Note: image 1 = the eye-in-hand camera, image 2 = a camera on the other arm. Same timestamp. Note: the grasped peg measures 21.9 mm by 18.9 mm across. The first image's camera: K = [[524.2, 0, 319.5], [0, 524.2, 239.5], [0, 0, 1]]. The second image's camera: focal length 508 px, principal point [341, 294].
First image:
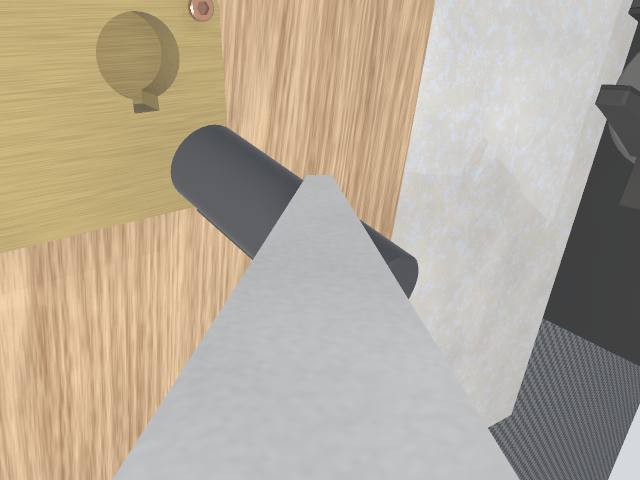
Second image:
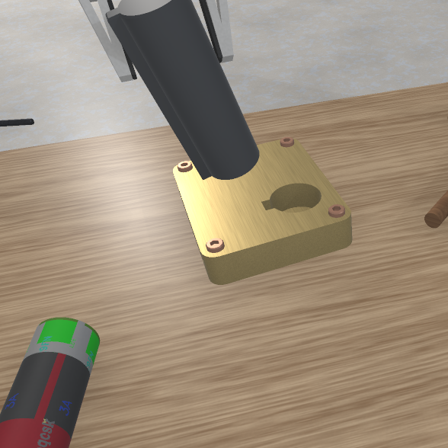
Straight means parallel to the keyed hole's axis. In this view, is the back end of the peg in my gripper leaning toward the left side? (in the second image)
Yes

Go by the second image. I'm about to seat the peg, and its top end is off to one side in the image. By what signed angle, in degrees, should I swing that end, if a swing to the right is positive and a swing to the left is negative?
12°

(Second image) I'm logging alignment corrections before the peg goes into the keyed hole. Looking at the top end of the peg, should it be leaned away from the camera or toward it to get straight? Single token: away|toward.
away

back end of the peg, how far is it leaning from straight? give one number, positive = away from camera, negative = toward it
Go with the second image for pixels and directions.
-9°

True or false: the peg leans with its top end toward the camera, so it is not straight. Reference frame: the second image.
True

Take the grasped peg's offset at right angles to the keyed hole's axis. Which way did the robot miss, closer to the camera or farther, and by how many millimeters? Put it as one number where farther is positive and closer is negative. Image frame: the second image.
-8 mm

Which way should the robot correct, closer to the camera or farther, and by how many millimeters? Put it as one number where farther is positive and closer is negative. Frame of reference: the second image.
+8 mm

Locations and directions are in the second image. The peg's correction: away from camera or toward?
Away from the camera.

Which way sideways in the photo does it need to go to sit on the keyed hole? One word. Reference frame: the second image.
right
